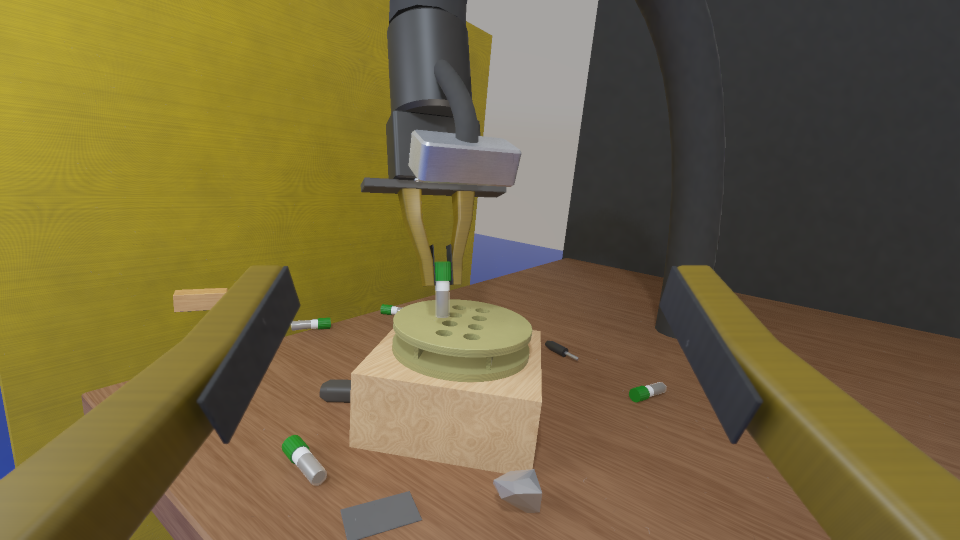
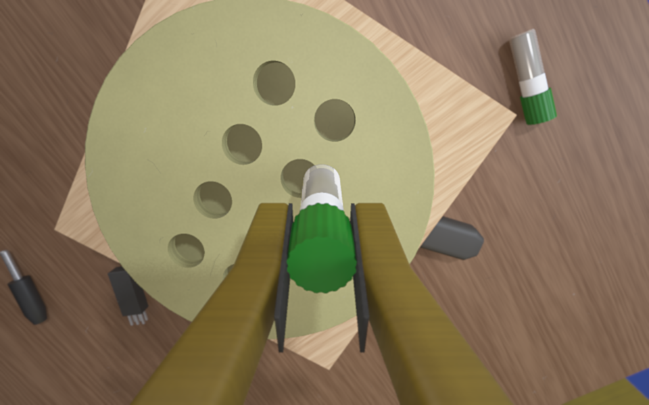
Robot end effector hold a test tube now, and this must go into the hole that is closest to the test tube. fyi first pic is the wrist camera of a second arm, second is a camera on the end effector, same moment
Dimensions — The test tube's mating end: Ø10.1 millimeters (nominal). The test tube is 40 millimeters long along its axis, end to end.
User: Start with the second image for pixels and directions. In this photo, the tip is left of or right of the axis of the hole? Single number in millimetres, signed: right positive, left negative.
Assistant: 6.4
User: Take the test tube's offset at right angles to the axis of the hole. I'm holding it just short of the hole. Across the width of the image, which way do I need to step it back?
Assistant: To the left.
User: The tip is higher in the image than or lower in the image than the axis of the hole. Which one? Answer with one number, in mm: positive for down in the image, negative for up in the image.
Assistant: -0.9
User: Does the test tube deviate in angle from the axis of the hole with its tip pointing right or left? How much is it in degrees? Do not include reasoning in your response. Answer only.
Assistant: left, 1 degree
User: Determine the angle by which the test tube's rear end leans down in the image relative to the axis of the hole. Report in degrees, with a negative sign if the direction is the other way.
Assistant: 10
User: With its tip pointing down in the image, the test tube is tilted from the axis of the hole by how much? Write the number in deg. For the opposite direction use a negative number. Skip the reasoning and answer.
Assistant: -10
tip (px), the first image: (442, 316)
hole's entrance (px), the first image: (449, 323)
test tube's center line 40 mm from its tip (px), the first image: (442, 262)
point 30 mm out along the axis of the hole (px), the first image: (452, 284)
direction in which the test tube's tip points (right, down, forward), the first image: [0.00, 1.00, 0.08]
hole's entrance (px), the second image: (300, 178)
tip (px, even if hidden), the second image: (321, 180)
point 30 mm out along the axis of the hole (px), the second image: (289, 208)
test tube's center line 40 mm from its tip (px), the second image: (321, 266)
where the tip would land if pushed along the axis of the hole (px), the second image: (322, 175)
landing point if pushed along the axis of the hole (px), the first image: (441, 324)
